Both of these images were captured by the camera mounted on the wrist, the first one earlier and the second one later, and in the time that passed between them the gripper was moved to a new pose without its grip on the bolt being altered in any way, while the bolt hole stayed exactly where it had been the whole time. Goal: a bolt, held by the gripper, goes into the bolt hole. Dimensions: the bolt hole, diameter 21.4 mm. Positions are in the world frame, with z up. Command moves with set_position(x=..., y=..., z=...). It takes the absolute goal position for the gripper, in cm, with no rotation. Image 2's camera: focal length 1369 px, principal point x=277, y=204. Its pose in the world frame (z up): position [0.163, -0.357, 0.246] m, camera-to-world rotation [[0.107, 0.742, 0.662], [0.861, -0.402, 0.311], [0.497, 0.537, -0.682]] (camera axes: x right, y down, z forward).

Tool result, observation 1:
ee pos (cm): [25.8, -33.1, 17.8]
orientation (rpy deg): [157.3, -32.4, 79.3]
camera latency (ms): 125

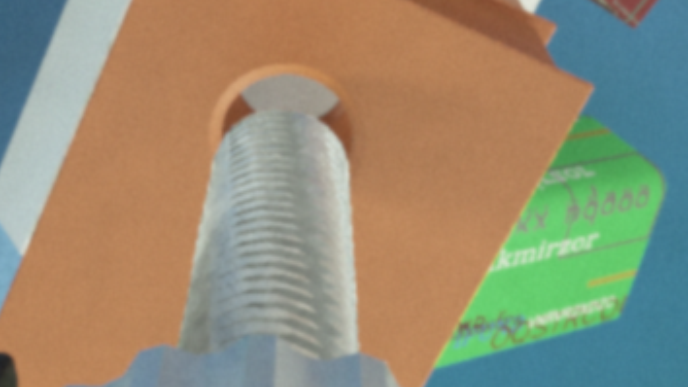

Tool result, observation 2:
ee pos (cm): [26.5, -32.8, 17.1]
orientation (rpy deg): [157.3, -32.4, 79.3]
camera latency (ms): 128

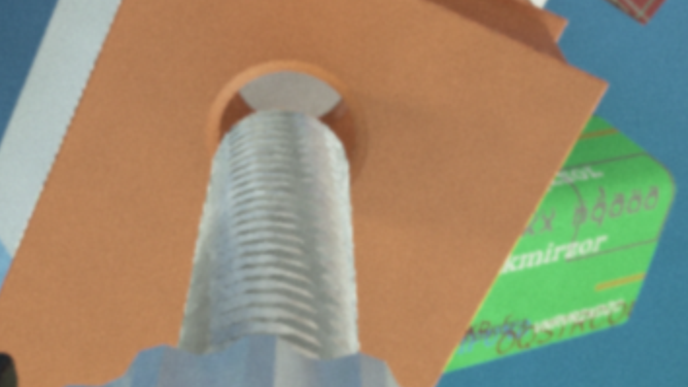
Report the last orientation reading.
[157.3, -32.4, 79.3]
